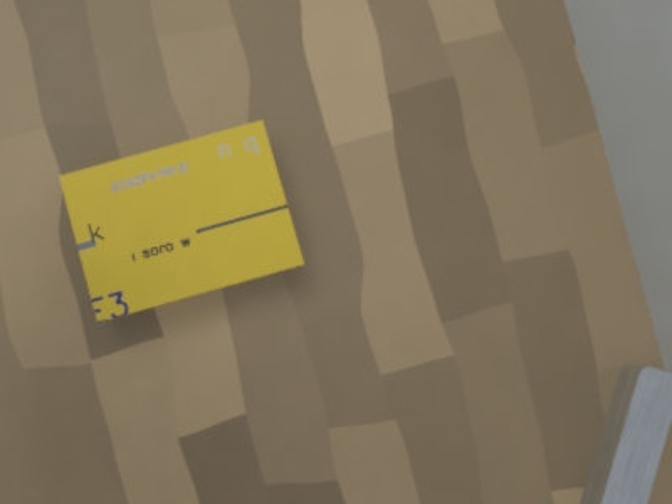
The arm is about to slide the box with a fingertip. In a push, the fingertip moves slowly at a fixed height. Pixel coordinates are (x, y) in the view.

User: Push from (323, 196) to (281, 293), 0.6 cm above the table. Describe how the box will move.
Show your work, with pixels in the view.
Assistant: In the view, it goes mostly down.
The center of mass is at (183, 222).
The push's line passes right of the center of mass.
Pushing down, right of the center of mass, turns it clockwise.
Answer: It slides, and turns clockwise by about 20° (seen from above).
